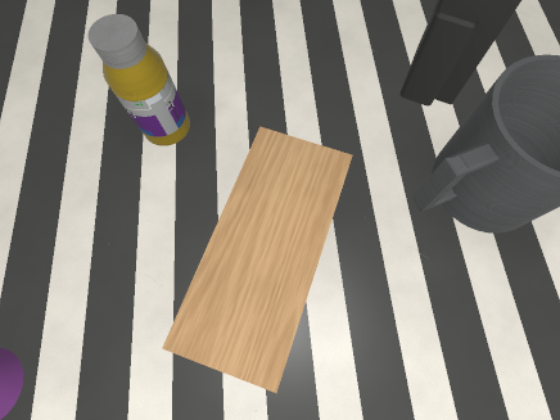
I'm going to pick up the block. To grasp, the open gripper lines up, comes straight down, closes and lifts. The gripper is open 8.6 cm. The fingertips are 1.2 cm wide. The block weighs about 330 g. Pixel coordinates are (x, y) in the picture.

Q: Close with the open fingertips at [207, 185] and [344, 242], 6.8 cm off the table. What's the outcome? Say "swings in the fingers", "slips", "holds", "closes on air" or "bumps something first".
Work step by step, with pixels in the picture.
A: Way in: clear.
Between the pads: nothing. They close 0.3 cm short of it.
Answer: closes on air
